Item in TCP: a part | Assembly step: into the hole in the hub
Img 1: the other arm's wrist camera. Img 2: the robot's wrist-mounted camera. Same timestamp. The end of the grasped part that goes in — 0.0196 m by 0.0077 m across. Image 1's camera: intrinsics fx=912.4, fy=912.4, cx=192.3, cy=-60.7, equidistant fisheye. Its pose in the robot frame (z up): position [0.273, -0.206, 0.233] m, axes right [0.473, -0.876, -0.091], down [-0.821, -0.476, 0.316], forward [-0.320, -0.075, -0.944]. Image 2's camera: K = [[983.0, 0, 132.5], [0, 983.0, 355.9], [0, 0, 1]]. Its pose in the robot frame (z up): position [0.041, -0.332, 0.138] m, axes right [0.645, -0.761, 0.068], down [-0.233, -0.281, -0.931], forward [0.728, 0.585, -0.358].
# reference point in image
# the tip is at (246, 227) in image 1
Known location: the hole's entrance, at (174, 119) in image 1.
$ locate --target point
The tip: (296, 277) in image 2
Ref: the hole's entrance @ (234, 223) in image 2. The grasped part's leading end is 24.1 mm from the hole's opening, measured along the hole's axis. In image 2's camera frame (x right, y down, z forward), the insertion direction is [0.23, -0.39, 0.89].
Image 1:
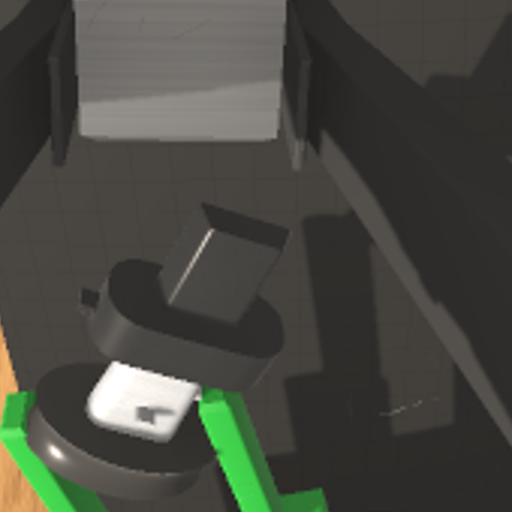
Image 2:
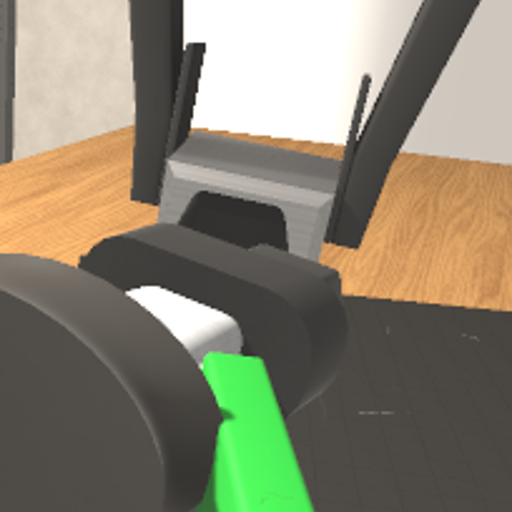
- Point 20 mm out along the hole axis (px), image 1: (173, 209)
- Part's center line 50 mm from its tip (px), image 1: (150, 386)
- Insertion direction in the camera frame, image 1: [0.02, -0.93, -0.37]
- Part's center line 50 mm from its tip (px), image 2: (122, 358)
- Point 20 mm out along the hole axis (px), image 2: (218, 254)
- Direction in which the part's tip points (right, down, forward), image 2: [0.57, -0.27, 0.78]
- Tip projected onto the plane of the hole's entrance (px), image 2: (306, 236)
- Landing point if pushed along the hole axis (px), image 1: (253, 121)
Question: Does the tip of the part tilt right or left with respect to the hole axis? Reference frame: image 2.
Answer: Right
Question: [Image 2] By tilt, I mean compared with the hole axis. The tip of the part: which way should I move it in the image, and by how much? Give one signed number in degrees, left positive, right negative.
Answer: 22°
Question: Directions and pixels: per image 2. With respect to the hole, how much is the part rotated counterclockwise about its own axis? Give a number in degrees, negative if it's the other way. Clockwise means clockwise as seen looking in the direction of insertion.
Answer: 0
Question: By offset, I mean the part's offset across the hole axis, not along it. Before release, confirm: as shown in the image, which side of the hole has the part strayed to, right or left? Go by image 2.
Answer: Right
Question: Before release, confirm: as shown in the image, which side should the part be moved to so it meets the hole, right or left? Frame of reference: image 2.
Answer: Left
